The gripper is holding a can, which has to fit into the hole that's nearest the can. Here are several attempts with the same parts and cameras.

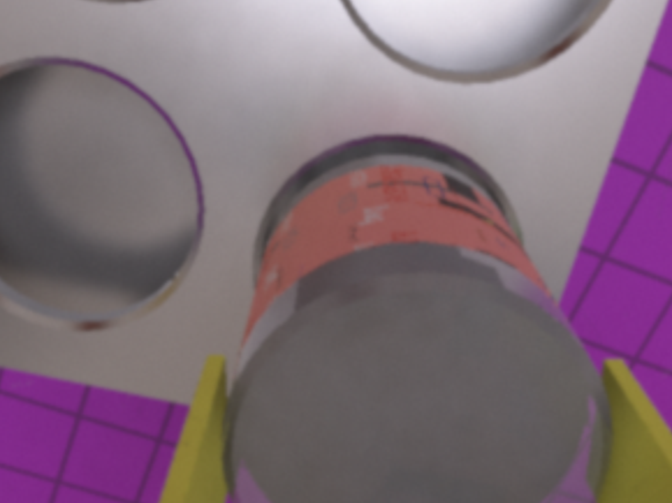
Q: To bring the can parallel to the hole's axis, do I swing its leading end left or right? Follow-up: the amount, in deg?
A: 0°

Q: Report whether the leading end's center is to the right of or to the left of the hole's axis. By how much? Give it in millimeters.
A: 0.0 mm

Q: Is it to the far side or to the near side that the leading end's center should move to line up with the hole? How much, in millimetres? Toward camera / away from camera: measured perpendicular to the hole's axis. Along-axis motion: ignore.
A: 0.0 mm

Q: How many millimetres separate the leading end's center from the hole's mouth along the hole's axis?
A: 6.6 mm

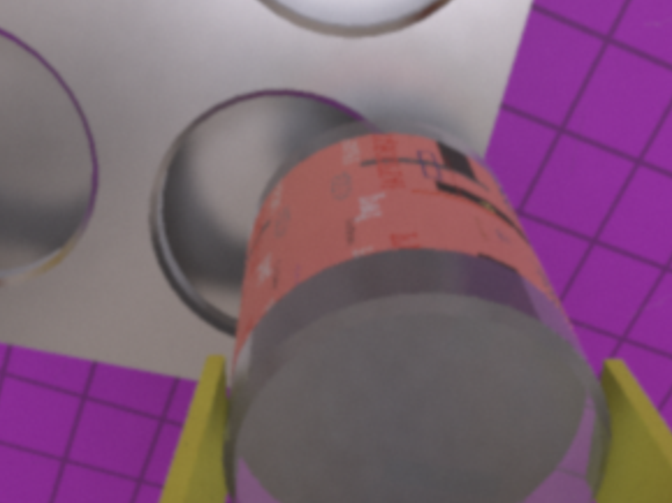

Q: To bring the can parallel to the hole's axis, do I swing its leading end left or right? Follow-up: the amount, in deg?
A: right, 1°

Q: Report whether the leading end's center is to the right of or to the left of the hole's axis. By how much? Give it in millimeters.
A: right, 23.4 mm

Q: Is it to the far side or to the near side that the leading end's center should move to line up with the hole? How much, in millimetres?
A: far side, 0.3 mm

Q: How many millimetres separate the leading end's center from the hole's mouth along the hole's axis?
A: 13.3 mm

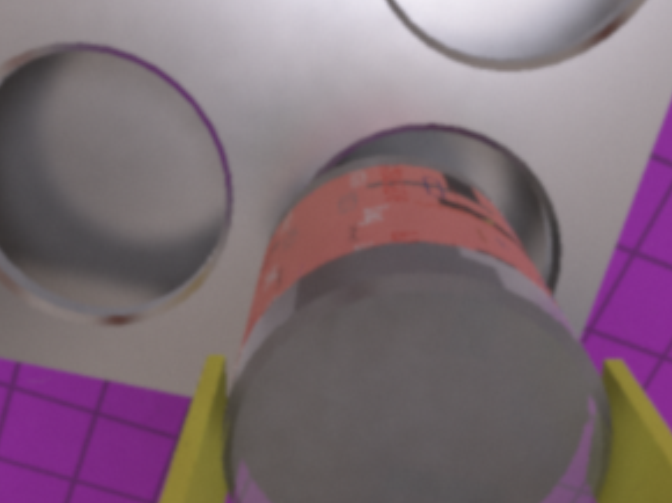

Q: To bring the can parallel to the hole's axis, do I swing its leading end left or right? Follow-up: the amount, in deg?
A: 0°

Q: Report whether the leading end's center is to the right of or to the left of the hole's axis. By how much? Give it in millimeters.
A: left, 8.1 mm

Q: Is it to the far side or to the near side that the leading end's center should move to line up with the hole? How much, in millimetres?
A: near side, 1.4 mm

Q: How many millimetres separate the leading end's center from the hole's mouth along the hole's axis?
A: 2.2 mm

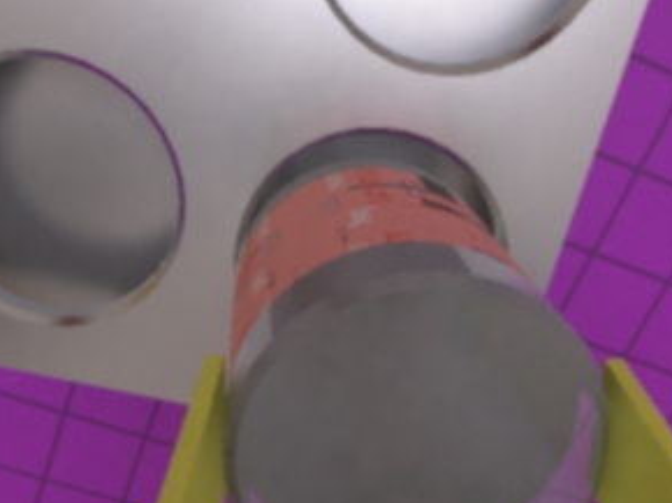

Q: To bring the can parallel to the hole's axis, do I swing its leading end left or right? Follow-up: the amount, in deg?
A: right, 5°

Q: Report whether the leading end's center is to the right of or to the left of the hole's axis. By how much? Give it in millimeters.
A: left, 2.3 mm

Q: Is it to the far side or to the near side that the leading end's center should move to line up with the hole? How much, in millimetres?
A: near side, 2.3 mm

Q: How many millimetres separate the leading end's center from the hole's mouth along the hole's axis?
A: 5.6 mm

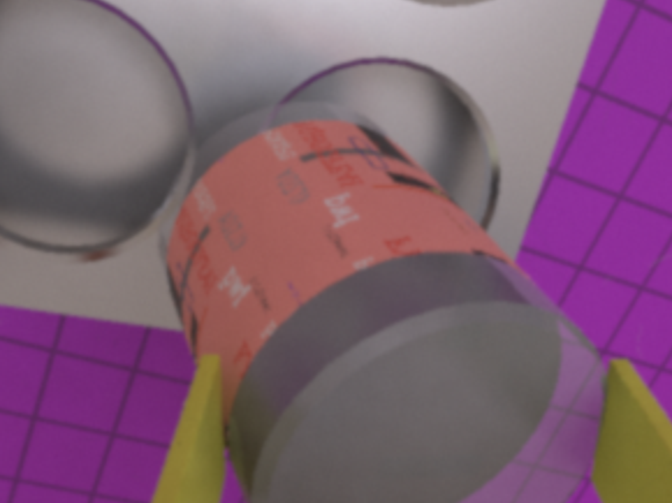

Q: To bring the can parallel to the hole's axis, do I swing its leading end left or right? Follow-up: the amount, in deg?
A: right, 9°

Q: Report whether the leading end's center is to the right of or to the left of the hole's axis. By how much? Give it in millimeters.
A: left, 22.1 mm

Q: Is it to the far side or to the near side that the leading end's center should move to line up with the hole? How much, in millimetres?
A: far side, 9.1 mm

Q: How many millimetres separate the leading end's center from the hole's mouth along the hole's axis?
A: 27.8 mm

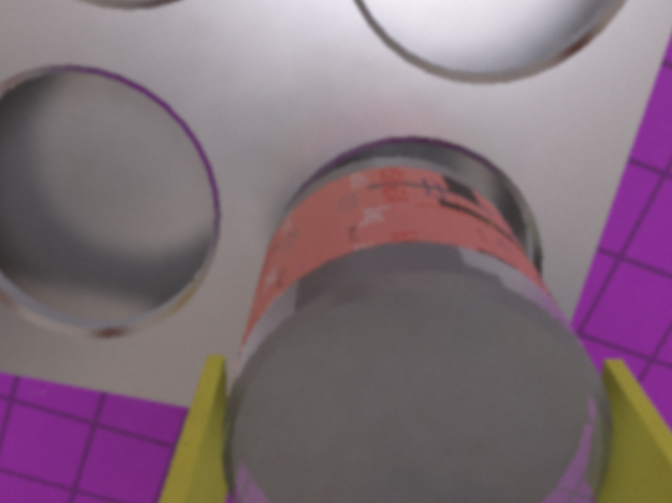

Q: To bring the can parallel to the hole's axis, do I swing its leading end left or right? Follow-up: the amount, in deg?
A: 0°

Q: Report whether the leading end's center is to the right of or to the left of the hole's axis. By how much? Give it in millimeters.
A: left, 4.2 mm

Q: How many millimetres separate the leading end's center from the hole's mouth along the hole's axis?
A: 5.9 mm
